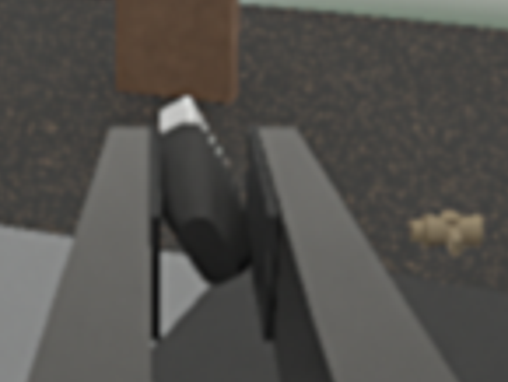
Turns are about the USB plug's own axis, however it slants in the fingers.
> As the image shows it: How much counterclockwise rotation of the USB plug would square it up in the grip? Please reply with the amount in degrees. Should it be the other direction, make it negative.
-30

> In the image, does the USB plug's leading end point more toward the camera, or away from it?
away

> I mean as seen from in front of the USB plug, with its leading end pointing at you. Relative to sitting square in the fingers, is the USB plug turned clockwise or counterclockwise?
clockwise
